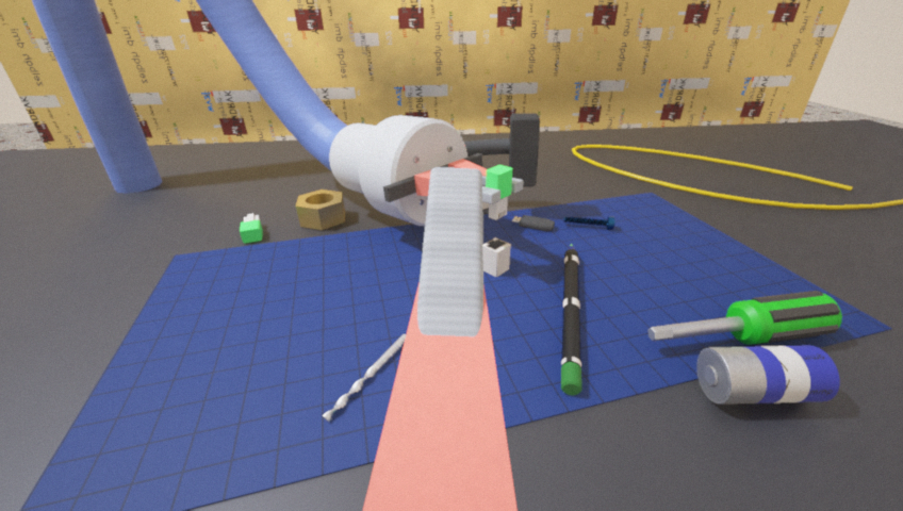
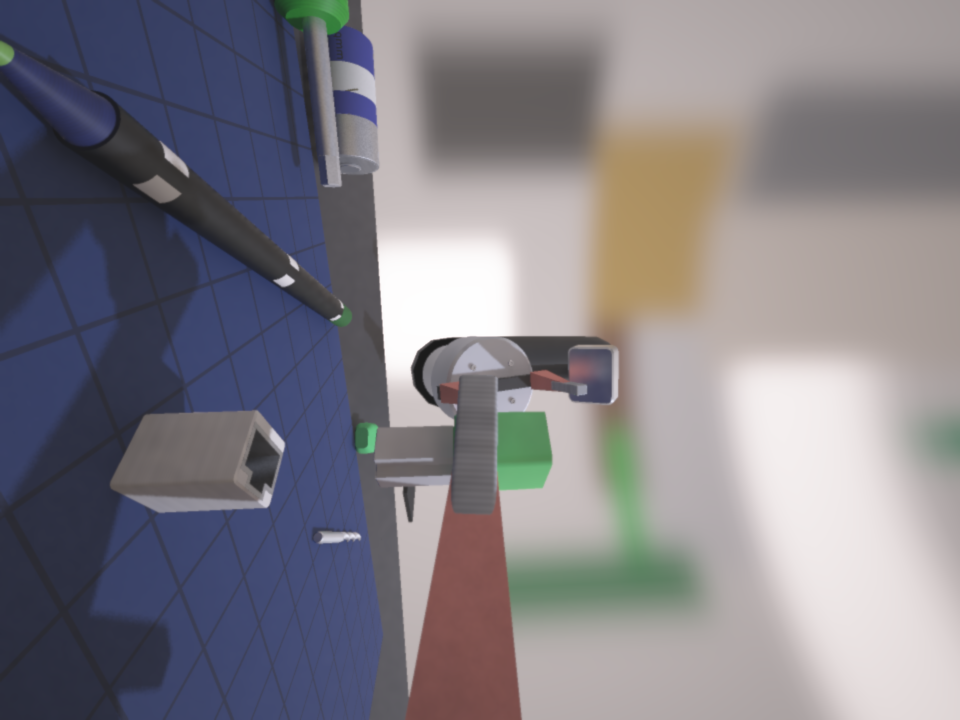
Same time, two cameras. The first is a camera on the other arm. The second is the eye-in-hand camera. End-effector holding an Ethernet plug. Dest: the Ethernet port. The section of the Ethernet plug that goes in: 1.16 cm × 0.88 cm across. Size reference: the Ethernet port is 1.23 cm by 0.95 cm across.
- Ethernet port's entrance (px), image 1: (496, 244)
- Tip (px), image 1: (497, 215)
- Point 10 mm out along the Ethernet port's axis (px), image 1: (497, 232)
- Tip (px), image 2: (380, 456)
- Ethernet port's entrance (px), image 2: (263, 459)
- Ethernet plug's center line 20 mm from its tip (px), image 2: (479, 452)
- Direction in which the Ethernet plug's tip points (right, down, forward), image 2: [-1.00, 0.02, -0.05]
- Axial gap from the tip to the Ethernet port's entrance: 22.7 mm
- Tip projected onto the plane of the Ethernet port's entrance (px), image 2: (264, 460)
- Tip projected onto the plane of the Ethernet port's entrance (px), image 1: (496, 244)

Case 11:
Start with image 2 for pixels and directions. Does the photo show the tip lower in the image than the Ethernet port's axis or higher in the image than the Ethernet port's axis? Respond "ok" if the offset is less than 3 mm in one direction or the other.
ok
